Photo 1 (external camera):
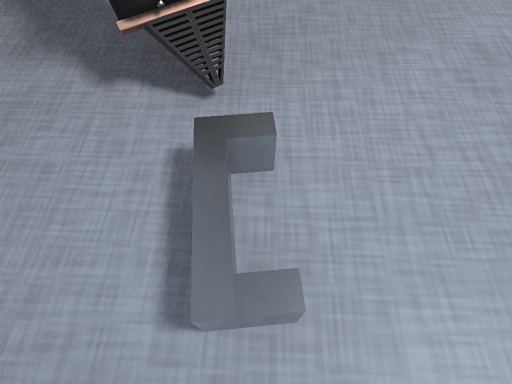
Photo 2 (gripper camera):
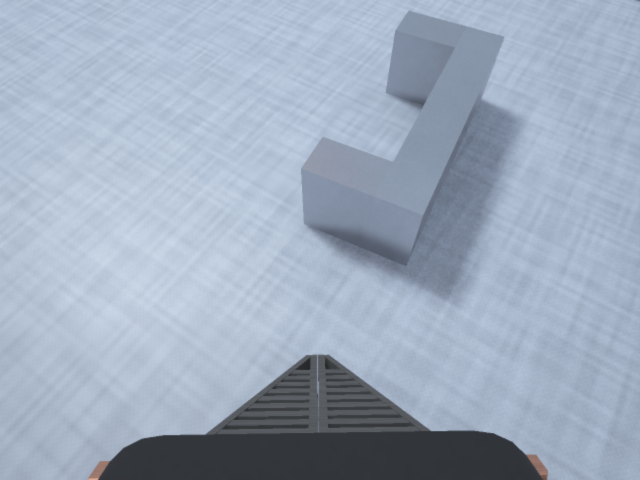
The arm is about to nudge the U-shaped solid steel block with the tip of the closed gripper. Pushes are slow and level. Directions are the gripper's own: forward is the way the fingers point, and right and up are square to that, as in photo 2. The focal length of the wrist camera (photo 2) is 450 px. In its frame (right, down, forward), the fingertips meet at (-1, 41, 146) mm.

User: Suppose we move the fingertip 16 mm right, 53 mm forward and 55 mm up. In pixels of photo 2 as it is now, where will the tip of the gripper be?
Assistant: (354, 182)

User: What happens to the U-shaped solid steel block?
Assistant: It slides, and turns clockwise by about 10° (seen from above).

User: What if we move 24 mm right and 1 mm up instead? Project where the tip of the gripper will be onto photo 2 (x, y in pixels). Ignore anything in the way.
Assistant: (390, 362)
